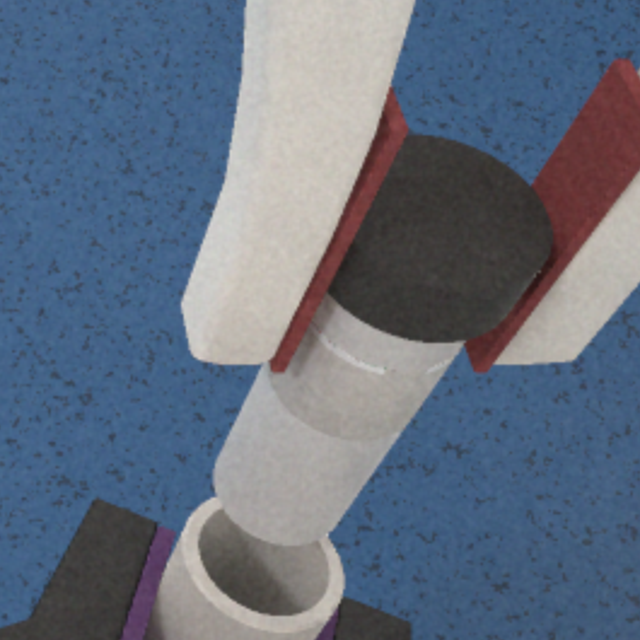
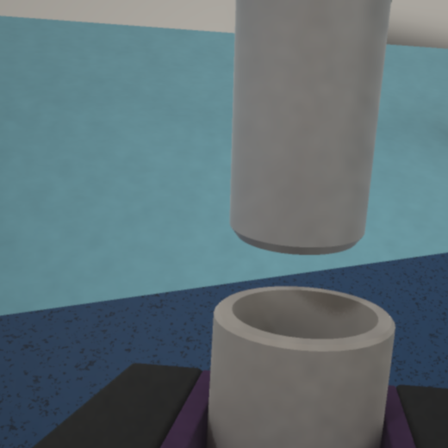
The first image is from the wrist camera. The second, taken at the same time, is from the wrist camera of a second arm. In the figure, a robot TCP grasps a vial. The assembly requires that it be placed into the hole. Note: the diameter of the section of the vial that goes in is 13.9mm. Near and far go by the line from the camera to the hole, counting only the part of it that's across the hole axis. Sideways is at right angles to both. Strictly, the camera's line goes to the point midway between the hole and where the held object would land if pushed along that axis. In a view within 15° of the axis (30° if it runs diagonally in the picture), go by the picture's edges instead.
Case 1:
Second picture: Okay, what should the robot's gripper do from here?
Swing the vial's rear end 7° away from the camera, pivoting on its tip. Shift the vial 1.5 mm right and 3.7 mm towards the camera. Then push it straight in.
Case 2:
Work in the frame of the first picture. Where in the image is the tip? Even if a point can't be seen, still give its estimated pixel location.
[275, 491]
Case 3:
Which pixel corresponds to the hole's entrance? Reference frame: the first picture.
[263, 557]
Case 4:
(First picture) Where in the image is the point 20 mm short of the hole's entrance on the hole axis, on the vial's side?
[325, 450]
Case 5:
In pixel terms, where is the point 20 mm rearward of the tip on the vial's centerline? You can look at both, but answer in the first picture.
[333, 392]
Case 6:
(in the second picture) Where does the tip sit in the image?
[297, 234]
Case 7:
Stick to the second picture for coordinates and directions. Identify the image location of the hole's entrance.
[305, 311]
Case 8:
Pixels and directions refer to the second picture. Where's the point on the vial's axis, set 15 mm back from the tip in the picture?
[308, 83]
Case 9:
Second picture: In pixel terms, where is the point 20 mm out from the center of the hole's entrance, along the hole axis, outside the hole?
[324, 104]
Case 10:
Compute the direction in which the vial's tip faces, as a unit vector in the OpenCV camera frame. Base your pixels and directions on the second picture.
[-0.09, 0.94, 0.32]
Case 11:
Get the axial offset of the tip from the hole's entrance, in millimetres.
7.0
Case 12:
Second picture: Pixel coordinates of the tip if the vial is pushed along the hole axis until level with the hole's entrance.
[291, 298]
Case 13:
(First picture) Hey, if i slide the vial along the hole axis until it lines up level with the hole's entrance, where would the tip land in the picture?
[256, 526]
